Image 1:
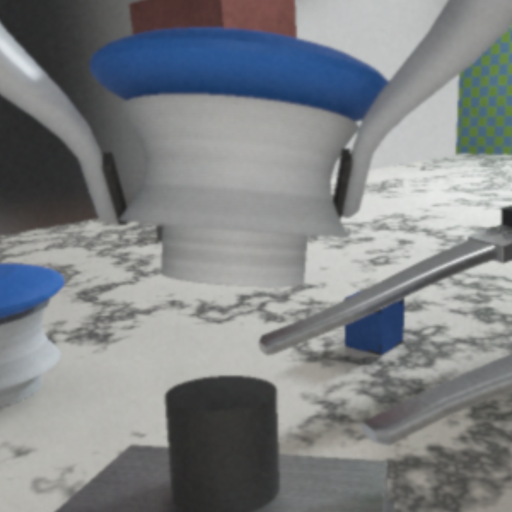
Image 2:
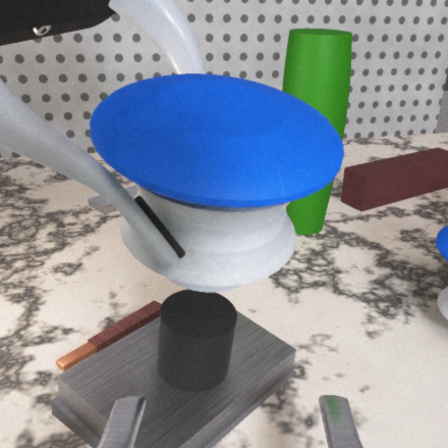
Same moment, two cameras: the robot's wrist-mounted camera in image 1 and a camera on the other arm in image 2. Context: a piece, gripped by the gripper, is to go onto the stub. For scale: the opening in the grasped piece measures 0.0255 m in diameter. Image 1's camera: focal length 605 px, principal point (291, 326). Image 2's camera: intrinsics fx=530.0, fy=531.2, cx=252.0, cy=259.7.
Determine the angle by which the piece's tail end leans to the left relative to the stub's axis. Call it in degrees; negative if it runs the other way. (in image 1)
-6
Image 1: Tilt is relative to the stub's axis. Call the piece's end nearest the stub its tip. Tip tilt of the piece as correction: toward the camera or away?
As correction, the tip should be tilted 2° away from the camera.
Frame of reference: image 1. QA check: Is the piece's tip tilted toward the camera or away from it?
The tip is tilted 2° toward the camera.
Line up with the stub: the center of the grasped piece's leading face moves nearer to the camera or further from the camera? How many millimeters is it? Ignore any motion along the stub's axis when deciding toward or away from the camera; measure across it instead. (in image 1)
1.7 mm nearer
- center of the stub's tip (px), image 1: (221, 391)
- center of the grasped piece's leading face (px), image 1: (233, 278)
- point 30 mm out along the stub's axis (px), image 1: (214, 249)
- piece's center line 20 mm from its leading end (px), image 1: (239, 179)
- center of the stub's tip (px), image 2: (199, 312)
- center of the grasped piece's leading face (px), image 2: (206, 255)
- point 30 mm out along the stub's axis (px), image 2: (208, 228)
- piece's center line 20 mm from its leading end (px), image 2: (213, 195)
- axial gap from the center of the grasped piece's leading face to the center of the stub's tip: 23.7 mm
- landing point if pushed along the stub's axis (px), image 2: (199, 321)
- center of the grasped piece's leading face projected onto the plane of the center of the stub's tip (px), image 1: (238, 388)
